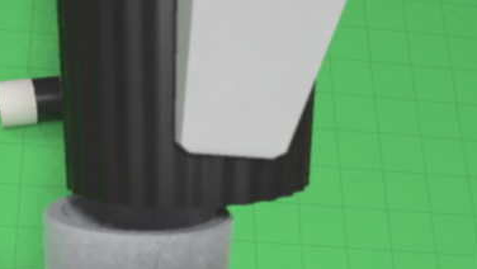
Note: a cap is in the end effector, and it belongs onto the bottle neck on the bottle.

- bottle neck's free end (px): (138, 209)
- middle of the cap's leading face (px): (186, 181)
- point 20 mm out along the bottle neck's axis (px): (142, 58)
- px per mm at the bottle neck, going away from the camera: 1.8
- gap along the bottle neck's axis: 4 mm
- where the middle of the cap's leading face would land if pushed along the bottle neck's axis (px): (184, 207)
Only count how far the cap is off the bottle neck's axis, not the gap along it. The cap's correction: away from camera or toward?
Toward the camera.
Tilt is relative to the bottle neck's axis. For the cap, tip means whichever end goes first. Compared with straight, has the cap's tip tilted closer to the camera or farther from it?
Closer to the camera.
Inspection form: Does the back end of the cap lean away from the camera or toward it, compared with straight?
The back end leans 2° away from the camera.
